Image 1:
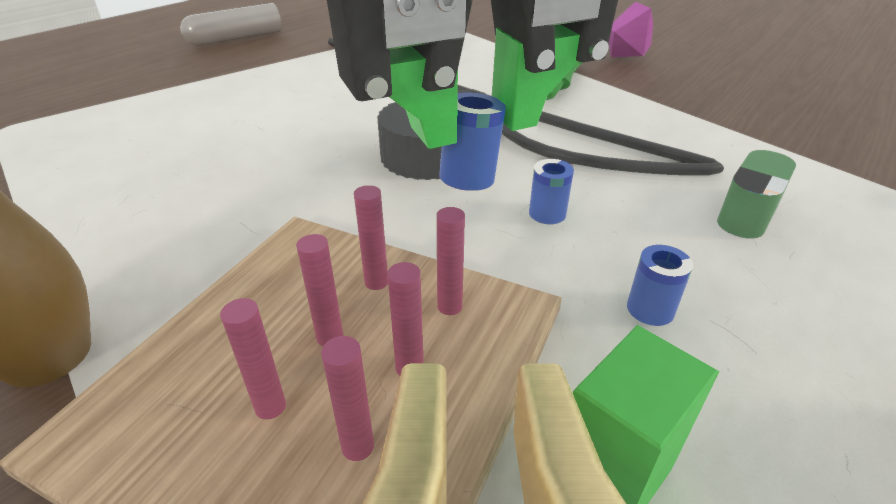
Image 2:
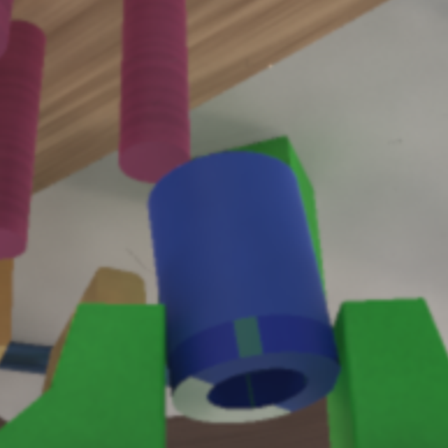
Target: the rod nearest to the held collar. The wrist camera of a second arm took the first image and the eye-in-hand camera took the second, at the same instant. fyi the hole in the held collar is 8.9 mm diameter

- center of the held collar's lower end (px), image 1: x=466, y=178
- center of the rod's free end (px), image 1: x=450, y=214
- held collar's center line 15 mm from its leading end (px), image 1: x=473, y=125
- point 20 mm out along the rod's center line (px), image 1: x=451, y=148
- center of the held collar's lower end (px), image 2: x=222, y=195
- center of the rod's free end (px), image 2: x=154, y=162
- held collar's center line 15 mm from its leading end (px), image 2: x=247, y=330
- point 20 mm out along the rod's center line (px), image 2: x=155, y=332
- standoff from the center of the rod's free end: 7.3 mm
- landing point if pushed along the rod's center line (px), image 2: x=219, y=136
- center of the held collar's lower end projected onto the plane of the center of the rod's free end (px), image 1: x=466, y=200
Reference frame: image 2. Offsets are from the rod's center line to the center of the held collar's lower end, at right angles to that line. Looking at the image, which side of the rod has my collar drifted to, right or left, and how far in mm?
Right, 6.9 mm
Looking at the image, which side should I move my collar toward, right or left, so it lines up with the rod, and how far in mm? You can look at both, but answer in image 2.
Left, 6.9 mm
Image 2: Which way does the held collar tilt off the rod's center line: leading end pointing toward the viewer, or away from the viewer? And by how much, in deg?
1° away
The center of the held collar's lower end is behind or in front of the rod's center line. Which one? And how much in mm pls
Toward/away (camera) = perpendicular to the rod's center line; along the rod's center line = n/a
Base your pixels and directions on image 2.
4.3 mm in front
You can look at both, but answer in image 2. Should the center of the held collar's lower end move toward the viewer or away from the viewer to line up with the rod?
away
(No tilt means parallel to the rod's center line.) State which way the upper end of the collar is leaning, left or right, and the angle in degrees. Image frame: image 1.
Right, 5 degrees
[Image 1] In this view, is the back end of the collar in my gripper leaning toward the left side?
No
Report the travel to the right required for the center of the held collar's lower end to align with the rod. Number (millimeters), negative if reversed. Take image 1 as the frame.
-4.2
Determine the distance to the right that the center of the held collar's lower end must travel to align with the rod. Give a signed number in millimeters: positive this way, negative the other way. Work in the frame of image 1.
-4.2
